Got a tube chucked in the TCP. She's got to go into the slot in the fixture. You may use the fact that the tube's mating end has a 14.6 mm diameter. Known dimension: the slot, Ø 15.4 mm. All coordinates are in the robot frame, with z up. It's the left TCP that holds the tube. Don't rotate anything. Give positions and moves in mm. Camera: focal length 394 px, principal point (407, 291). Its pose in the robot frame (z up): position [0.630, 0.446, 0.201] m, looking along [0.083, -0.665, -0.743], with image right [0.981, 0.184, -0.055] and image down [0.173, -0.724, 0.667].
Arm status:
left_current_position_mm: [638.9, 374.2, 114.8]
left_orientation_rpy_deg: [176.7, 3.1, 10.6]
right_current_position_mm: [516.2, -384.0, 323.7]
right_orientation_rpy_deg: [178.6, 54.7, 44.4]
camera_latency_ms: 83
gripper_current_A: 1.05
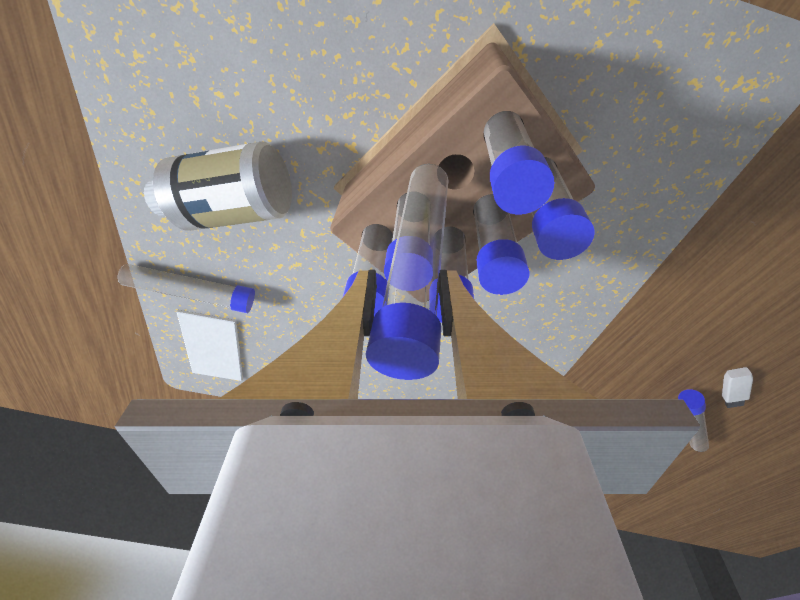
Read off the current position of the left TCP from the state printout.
[638.9, 374.2, 114.8]
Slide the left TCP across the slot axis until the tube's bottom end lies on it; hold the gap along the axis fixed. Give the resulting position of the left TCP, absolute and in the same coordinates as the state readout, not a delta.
[650.1, 373.1, 114.8]
